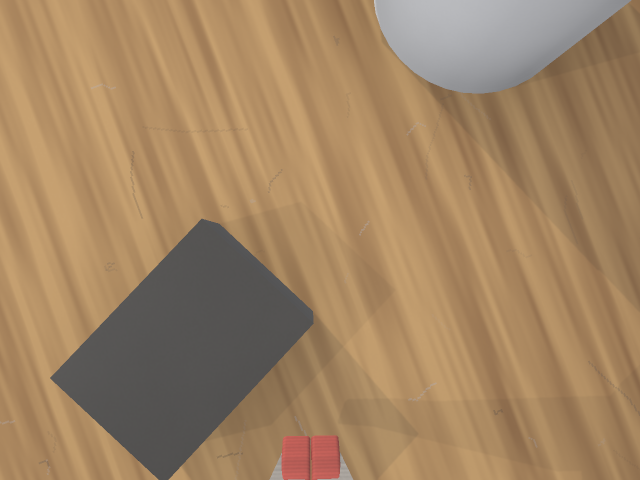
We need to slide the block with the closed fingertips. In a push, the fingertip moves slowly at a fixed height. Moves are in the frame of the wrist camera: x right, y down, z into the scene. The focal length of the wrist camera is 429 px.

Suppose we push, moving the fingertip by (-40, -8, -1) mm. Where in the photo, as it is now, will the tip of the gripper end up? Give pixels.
(177, 421)

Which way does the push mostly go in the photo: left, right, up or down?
left

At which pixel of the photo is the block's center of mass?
(194, 341)

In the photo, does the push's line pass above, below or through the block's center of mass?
Below it

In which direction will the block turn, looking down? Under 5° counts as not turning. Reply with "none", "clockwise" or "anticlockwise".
clockwise

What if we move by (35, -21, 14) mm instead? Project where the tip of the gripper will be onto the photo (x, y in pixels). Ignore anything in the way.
(416, 362)
